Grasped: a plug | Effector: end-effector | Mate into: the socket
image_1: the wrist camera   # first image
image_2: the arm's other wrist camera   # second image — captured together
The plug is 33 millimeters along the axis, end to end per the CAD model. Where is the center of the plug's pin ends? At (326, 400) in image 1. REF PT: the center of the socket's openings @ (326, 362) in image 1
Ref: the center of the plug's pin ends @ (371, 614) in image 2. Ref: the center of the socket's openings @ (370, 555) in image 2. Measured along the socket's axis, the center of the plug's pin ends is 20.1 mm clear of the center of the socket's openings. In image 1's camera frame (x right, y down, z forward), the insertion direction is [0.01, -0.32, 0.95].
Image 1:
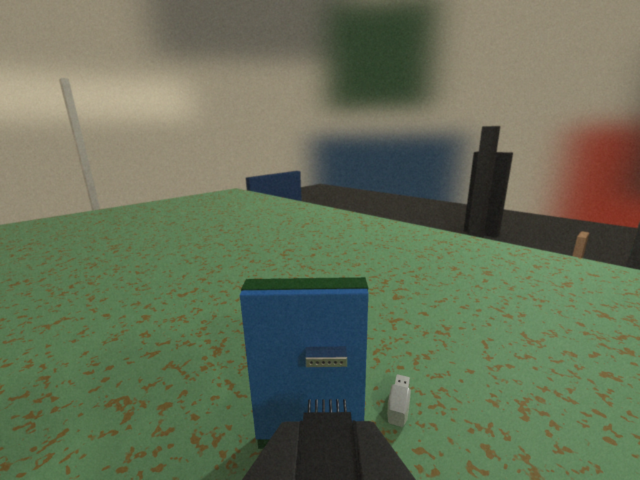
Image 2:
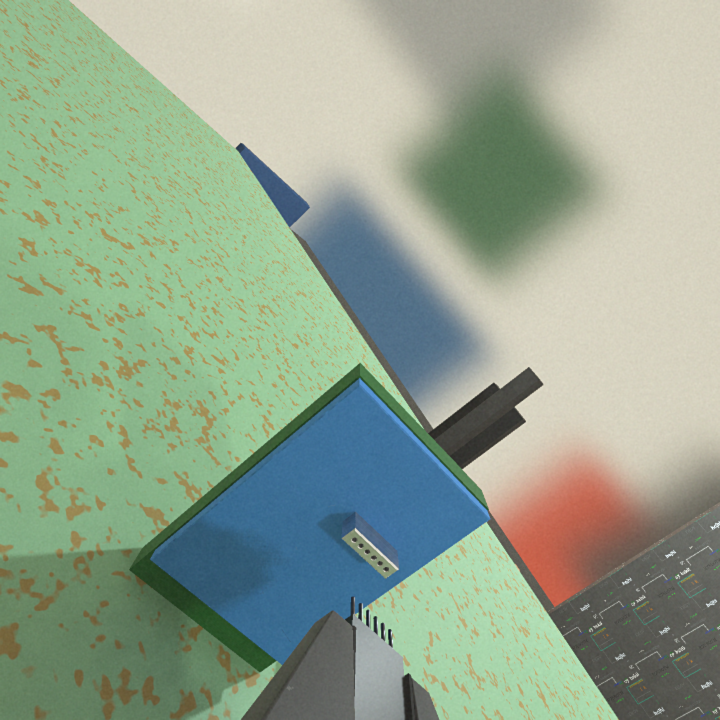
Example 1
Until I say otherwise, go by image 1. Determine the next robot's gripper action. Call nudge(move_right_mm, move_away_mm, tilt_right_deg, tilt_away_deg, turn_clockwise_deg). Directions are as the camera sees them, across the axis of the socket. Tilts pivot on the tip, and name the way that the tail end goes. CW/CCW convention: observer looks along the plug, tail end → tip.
nudge(0.0, 0.1, 0, 0, 0)
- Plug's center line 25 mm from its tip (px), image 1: (328, 467)
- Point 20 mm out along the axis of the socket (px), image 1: (326, 400)
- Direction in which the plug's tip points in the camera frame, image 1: [0.01, -0.32, 0.95]
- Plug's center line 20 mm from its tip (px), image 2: (373, 696)
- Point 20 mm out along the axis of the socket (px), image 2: (371, 614)
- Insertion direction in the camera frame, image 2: [0.01, -0.32, 0.95]
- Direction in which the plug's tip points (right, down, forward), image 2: [0.01, -0.33, 0.95]
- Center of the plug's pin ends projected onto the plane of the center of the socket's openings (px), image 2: (370, 554)
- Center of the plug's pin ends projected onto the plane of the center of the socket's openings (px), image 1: (326, 362)
